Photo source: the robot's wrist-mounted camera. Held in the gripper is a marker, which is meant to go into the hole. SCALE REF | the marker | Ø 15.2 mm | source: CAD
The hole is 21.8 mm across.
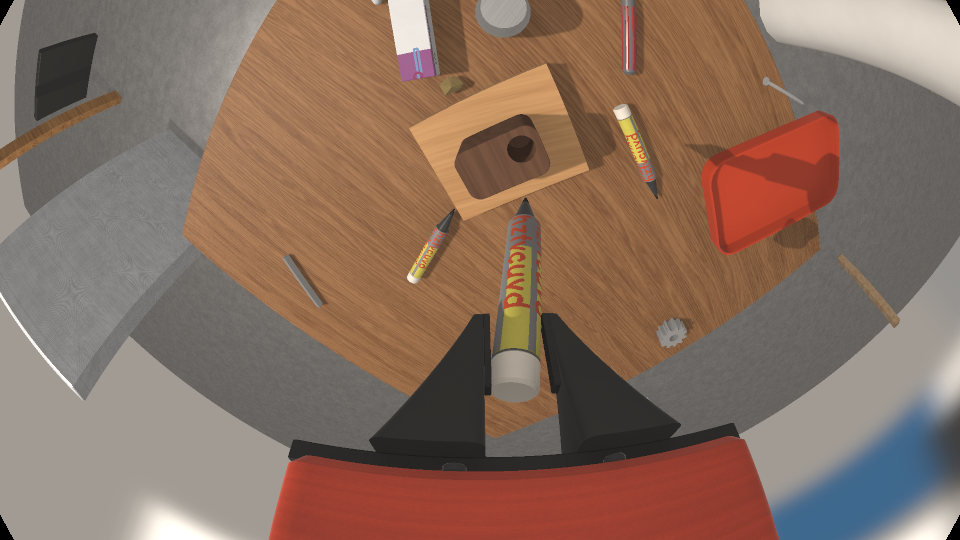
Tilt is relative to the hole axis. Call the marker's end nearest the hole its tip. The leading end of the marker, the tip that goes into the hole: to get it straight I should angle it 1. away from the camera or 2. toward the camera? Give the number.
1
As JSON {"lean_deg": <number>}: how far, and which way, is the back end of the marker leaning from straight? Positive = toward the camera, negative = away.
{"lean_deg": -5}
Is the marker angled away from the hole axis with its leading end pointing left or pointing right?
Right
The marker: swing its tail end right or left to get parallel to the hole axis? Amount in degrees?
Right, 6°
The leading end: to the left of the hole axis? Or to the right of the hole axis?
Left
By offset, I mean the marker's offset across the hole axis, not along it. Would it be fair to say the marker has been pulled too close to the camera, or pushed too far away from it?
pushed
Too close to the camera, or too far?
Too far.
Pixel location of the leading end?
[525, 198]
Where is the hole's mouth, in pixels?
[521, 149]
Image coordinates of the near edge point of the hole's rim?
[518, 135]
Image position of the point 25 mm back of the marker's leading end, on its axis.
[524, 225]
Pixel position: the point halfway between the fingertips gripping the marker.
[515, 318]
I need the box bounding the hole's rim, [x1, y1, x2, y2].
[507, 135, 535, 162]
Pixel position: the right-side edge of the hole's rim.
[535, 146]
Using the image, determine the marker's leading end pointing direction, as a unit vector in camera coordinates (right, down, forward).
[0.13, -0.67, 0.73]
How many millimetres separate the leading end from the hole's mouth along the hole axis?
Can't tell exactly at this size: about 68 to 95 mm. A closer look would help.
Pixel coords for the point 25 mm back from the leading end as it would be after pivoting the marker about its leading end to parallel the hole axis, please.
[529, 221]
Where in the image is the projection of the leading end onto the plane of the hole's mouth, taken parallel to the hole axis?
[517, 152]
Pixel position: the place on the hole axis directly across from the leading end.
[532, 194]
